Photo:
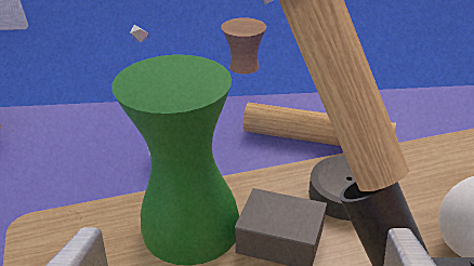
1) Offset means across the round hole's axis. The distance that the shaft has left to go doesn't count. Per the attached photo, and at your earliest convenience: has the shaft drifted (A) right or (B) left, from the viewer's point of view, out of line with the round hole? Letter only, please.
A
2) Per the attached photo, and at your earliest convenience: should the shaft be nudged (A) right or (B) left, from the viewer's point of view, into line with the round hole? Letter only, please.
B
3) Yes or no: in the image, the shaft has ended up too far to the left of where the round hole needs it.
No
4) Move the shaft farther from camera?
Yes
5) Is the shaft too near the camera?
Yes
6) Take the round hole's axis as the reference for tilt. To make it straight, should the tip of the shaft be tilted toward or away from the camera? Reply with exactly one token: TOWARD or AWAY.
AWAY
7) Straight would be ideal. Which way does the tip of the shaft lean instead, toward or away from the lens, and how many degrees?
Toward the lens, 3°
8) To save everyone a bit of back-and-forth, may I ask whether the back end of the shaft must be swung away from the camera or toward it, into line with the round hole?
Toward
